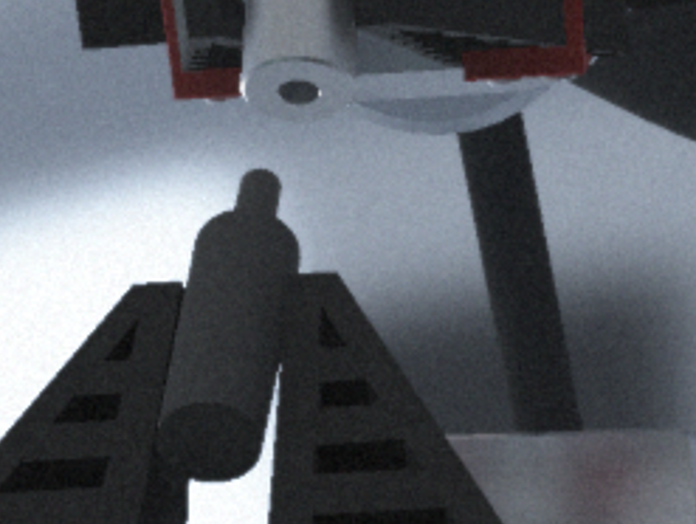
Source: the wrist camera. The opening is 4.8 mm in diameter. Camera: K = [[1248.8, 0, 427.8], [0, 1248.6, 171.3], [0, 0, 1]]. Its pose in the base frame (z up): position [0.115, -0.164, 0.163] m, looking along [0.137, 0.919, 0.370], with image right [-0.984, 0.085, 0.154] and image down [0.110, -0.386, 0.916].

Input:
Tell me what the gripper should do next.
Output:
Tilt the held part's rear end 4° to the right and 30° further from the camera, pivoting on its tip. Shift the held part 3.8 mm to the right and 1.9 mm further from the camera. Then push it straight in.

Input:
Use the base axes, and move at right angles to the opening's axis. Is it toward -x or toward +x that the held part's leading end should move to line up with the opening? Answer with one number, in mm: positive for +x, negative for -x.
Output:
-3.0

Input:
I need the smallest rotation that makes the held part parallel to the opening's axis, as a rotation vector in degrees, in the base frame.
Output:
[-30, 3, 4]

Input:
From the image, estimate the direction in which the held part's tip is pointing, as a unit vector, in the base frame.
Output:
[0.08, 0.99, -0.13]

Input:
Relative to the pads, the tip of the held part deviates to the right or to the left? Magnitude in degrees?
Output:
right, 1°

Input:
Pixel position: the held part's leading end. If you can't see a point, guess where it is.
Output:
(260, 185)

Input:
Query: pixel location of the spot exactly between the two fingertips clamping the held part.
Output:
(240, 299)

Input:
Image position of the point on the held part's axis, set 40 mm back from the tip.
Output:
(210, 439)

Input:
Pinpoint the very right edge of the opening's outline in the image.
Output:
(319, 93)

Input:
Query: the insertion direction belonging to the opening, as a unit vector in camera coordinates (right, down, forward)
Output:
[-0.03, -0.86, 0.51]

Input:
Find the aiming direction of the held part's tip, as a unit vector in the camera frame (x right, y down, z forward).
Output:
[-0.02, -0.49, 0.87]

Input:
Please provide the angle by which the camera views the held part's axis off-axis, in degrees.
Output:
30°

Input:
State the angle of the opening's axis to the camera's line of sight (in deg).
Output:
56°

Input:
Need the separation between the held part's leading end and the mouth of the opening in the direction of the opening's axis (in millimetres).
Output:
13.4 mm

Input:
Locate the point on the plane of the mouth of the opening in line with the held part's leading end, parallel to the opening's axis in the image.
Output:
(265, 81)
